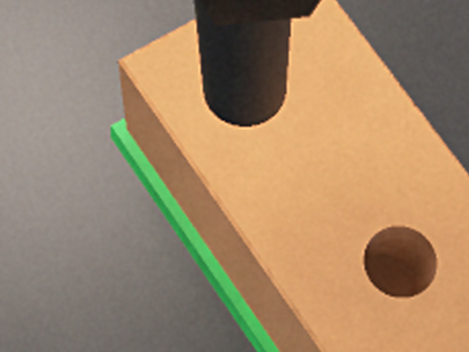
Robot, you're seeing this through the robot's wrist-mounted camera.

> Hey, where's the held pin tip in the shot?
(244, 88)

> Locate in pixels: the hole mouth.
(400, 261)

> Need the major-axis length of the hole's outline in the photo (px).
75 px

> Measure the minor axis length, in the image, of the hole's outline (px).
70 px

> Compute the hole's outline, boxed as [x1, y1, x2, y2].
[363, 226, 437, 298]

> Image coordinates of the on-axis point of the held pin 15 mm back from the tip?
(244, 32)

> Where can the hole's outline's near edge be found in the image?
(389, 295)

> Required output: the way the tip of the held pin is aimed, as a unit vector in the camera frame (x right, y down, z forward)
[-0.11, 0.35, 0.93]

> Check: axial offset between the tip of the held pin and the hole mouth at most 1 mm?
No

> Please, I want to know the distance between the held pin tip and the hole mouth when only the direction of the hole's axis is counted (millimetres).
27.6 mm

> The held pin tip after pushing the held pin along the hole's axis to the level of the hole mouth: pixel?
(235, 168)

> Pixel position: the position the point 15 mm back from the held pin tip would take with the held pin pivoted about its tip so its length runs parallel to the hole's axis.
(251, 31)

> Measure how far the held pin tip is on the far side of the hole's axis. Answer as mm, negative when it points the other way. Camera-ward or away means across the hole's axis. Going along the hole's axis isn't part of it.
+5.1

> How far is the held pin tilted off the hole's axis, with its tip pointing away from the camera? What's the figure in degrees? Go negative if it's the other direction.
+2

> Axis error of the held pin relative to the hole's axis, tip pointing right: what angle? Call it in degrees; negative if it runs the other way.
+3
